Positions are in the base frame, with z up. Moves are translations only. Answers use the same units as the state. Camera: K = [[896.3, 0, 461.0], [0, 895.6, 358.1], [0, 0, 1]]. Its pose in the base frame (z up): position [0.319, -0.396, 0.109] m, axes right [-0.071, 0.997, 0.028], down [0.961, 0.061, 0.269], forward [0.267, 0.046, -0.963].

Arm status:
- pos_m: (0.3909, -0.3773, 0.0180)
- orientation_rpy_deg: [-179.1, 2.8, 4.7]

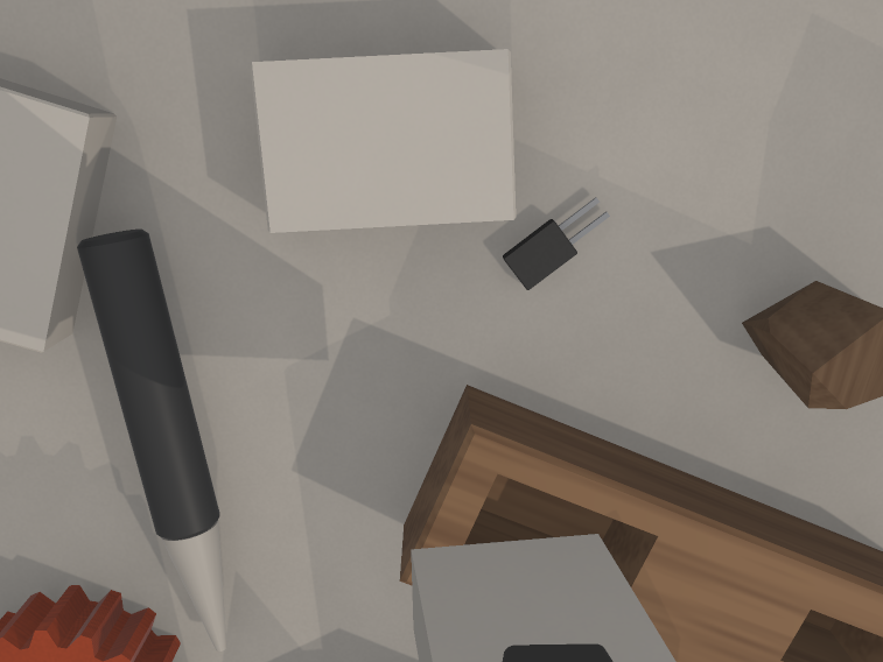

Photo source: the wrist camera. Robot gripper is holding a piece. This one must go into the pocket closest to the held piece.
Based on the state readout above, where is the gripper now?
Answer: (0.3909, -0.3773, 0.0180)
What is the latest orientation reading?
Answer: [-179.1, 2.8, 4.7]
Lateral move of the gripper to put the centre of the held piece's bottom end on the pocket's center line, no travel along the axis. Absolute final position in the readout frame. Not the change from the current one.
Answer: (0.3975, -0.3645, 0.0180)
